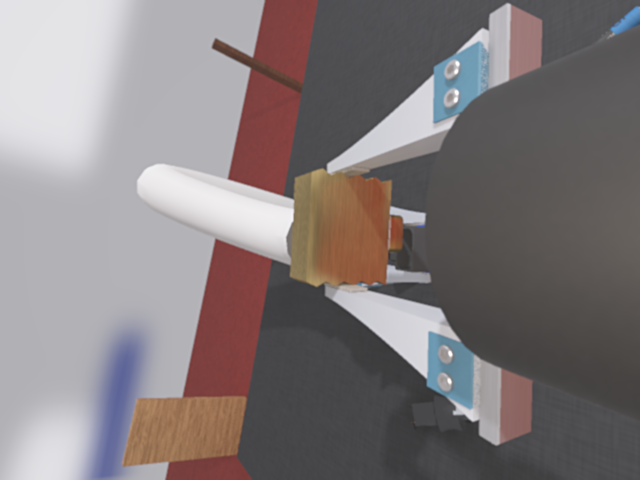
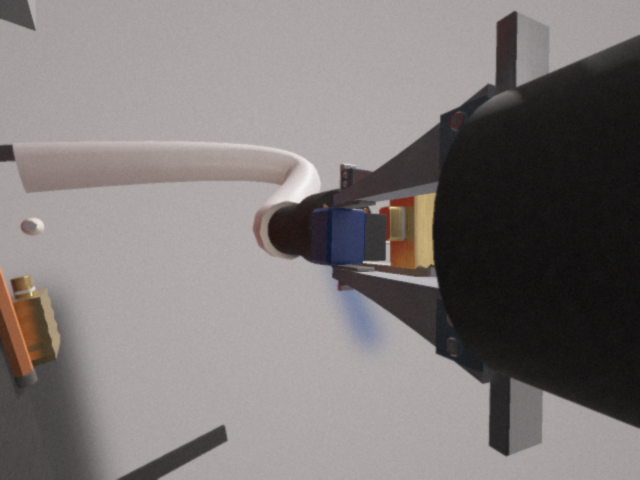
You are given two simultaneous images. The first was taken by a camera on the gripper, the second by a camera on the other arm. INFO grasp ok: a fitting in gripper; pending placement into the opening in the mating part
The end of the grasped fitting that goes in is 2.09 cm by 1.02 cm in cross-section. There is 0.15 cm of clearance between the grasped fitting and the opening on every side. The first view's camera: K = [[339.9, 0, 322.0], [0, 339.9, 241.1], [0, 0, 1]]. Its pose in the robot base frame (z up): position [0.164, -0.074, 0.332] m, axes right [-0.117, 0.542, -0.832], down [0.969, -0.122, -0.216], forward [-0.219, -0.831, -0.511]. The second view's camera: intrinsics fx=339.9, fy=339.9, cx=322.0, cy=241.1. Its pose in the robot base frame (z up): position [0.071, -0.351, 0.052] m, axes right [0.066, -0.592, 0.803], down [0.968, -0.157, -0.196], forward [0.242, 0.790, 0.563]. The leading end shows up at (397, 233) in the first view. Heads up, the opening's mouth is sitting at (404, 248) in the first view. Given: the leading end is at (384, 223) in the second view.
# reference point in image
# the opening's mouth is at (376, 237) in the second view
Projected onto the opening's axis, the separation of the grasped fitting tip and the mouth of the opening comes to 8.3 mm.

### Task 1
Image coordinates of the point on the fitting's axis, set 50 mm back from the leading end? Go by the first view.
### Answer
(318, 228)
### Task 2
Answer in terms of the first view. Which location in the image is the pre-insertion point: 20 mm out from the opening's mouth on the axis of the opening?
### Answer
(376, 248)
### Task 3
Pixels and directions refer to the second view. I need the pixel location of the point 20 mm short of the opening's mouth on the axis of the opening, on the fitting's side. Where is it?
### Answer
(402, 238)
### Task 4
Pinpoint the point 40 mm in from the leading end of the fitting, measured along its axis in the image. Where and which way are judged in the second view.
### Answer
(429, 224)
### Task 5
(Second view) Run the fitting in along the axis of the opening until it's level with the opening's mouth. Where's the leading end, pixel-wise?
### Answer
(373, 223)
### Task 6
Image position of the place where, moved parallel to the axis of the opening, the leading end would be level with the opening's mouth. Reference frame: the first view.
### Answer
(408, 234)
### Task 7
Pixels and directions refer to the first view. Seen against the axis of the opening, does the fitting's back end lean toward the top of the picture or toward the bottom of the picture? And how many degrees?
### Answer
Up, 2 degrees
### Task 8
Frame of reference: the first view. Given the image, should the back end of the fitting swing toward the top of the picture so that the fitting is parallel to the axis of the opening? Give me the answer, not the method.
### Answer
No
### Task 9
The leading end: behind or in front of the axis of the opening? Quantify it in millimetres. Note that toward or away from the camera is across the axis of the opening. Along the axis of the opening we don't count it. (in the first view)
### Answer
In front, 3.2 mm
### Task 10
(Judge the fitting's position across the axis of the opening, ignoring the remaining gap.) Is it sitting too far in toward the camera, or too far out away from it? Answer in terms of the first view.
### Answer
Too far in toward the camera
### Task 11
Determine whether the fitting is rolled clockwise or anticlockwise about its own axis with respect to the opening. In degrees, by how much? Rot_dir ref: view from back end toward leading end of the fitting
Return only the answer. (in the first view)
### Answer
0 degrees
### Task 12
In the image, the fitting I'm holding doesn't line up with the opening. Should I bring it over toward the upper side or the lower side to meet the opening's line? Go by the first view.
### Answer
lower
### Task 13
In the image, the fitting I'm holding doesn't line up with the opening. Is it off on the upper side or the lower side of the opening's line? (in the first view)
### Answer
upper
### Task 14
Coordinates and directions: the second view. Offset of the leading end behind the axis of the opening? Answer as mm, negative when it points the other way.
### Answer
3.5
